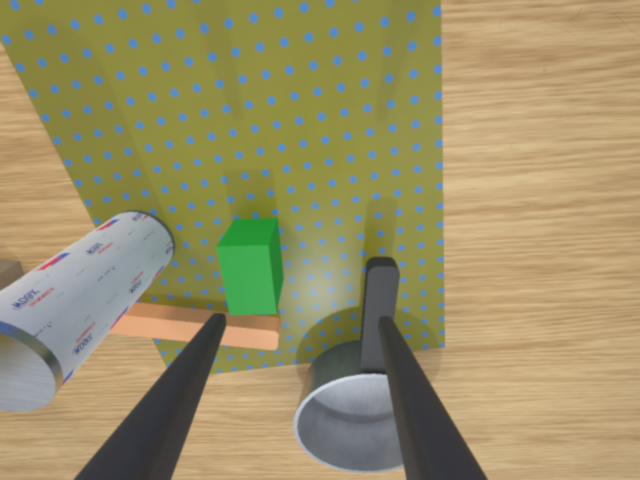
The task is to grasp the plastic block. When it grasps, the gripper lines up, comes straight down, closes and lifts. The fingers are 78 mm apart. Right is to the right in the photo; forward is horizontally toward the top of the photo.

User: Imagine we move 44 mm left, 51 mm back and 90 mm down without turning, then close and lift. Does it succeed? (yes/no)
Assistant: no
